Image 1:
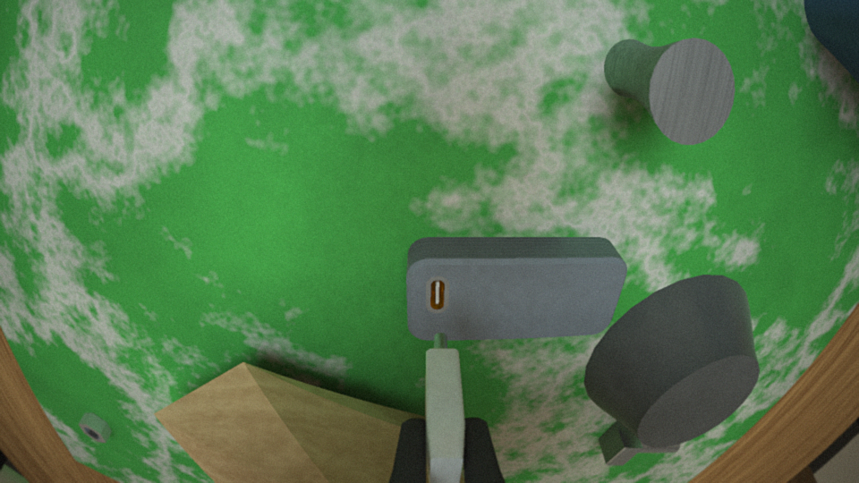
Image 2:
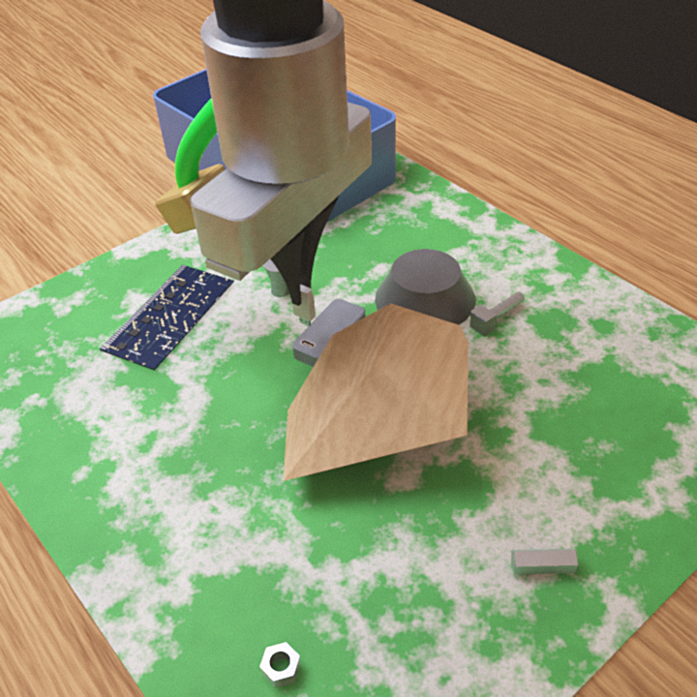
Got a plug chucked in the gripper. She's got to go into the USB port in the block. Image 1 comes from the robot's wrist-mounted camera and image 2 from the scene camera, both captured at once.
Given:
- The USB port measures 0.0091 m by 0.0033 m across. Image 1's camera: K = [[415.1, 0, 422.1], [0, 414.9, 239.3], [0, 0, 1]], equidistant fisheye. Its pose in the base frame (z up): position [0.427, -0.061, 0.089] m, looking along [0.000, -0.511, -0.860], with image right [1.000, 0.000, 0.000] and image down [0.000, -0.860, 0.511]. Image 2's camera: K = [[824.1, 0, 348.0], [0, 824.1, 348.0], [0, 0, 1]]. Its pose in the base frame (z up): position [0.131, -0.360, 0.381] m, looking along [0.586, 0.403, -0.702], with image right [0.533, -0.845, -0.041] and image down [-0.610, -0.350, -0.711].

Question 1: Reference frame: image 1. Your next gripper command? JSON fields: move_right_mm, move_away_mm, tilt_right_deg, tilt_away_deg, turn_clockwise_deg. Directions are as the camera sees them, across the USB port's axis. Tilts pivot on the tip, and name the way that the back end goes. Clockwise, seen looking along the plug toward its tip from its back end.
{"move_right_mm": -0.1, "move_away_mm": 0.4, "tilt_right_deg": 0, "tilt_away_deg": 0, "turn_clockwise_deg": 0}
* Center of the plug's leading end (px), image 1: (440, 346)
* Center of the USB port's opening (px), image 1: (437, 295)
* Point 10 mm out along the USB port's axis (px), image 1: (438, 323)
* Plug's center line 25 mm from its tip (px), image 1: (444, 451)
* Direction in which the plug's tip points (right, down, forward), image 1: [0.00, -0.51, 0.86]
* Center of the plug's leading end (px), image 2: (305, 323)
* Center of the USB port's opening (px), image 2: (307, 343)
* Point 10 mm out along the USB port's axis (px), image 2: (306, 332)
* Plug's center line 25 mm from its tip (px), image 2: (302, 293)
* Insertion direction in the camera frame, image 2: [0.04, 0.71, 0.70]
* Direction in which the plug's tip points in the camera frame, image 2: [0.04, 0.71, 0.70]
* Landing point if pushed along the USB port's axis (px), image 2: (307, 343)
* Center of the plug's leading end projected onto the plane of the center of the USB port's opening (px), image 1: (437, 293)
